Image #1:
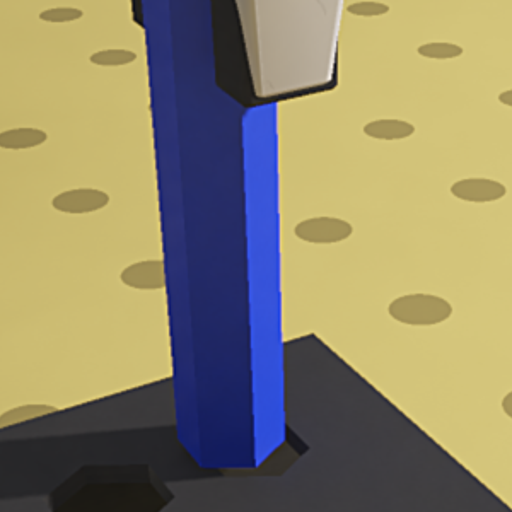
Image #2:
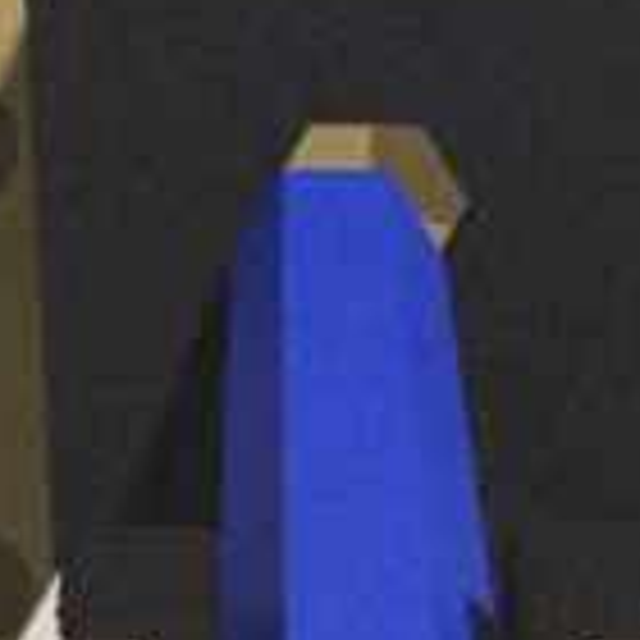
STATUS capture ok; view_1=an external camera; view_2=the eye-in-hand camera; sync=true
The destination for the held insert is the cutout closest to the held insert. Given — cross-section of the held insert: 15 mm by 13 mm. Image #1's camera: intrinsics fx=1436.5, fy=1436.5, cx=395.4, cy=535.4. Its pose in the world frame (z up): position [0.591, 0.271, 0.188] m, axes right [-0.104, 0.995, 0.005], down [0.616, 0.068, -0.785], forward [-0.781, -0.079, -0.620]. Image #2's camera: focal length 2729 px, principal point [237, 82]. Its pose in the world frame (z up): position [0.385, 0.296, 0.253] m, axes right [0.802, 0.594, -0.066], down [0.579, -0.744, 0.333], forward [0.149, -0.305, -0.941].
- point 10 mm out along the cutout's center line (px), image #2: [363, 267]
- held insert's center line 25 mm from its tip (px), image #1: [223, 291]
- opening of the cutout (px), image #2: [366, 212]
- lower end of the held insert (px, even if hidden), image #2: [336, 249]
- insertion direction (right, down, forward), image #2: [0.07, -0.33, 0.94]
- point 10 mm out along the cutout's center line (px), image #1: [251, 389]
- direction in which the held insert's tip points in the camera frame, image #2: [0.01, -0.33, 0.94]

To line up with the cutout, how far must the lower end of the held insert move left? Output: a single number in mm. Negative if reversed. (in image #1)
-3.3

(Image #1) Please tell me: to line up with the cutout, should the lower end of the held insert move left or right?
right
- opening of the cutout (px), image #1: [255, 448]
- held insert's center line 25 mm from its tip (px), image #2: [344, 402]

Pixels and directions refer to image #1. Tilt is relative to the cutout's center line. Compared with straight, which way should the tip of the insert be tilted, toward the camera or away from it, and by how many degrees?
Toward the camera, 3°

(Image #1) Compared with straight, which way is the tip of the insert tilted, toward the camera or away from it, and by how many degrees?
Away from the camera, 3°
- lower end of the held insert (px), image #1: [231, 444]
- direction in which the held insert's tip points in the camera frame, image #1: [-0.03, 0.76, 0.65]
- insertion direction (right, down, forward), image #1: [0.00, 0.78, 0.62]
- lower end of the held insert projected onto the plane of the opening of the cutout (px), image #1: [231, 447]

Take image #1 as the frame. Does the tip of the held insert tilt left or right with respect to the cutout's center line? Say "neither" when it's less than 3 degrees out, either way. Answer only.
neither

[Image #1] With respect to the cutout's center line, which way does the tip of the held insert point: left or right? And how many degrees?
1 degree left
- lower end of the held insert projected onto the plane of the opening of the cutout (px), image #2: [336, 246]

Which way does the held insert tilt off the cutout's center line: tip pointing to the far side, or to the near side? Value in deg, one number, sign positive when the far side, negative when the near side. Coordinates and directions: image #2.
0

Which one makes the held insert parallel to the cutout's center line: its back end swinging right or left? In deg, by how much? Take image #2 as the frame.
3 degrees left

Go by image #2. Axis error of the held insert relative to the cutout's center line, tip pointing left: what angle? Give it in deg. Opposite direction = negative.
3
